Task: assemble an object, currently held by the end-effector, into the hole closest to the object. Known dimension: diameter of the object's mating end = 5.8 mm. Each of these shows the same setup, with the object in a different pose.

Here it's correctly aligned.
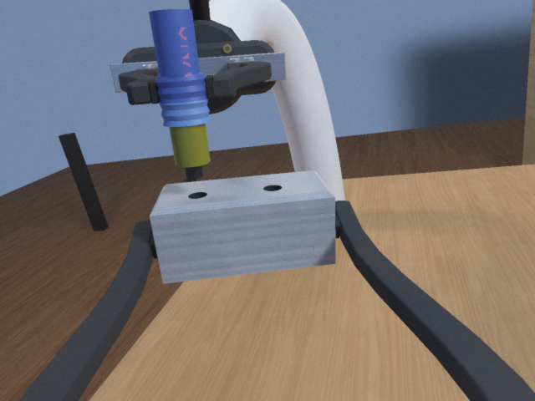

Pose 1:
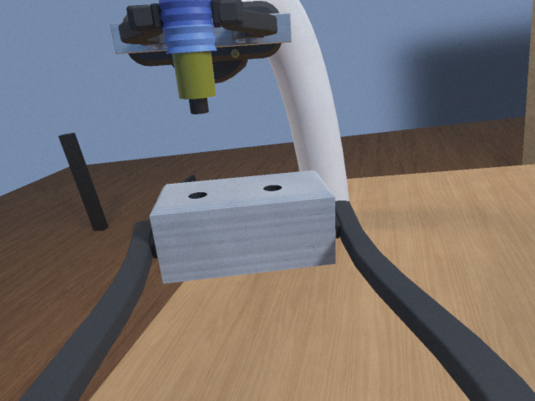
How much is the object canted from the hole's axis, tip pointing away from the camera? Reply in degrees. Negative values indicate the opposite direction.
0
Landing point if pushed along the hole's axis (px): (210, 193)

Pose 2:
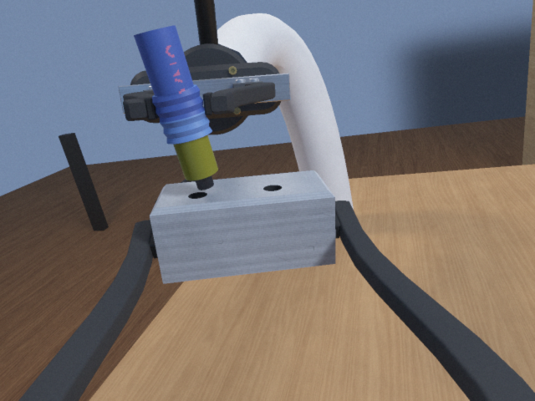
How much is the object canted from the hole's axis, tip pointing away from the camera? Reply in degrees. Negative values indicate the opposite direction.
2
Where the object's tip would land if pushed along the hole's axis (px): (207, 193)
